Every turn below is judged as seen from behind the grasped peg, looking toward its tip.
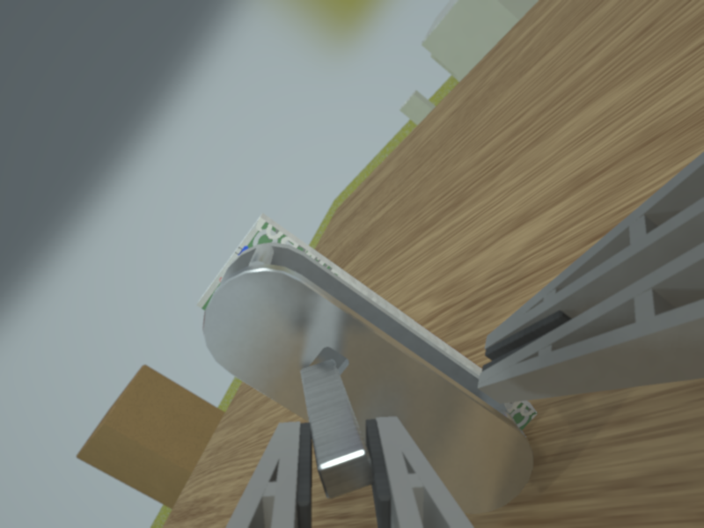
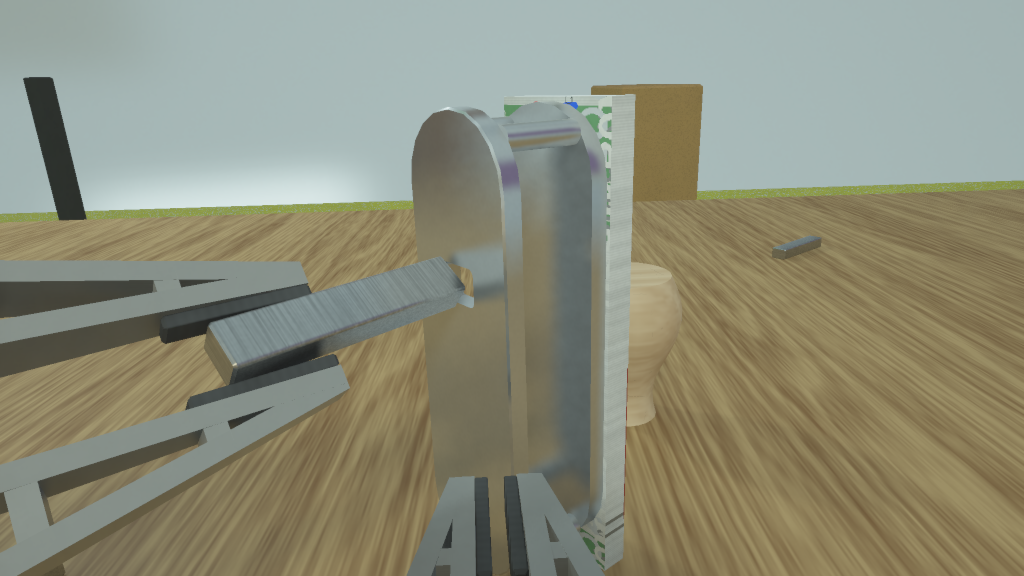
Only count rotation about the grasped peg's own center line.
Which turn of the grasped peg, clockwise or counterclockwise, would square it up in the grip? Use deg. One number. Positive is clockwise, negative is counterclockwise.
15
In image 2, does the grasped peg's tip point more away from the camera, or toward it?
away
